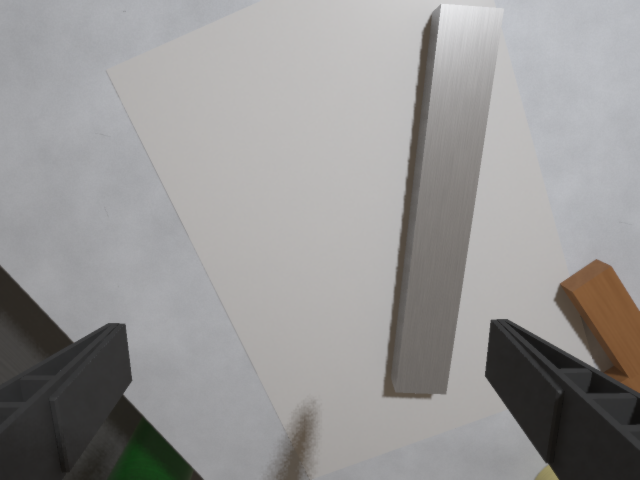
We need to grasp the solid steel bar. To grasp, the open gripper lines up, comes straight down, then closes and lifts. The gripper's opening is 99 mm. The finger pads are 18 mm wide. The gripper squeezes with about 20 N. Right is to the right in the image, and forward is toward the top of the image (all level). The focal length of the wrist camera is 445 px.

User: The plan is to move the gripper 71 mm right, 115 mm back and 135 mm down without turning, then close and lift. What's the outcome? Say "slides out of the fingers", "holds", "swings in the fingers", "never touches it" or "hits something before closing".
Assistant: never touches it

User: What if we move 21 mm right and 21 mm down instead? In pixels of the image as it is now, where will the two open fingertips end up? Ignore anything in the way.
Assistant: (221, 318) and (525, 315)

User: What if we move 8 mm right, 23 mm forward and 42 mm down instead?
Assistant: (192, 233) and (470, 231)
